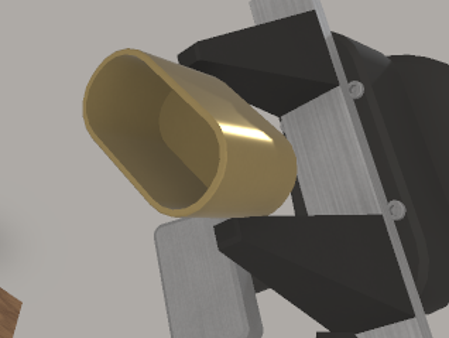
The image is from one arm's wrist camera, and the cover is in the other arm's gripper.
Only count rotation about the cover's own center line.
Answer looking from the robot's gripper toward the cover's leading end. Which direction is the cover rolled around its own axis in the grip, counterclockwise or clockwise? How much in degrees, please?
Clockwise, 31 degrees
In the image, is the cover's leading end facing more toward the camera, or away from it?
Toward
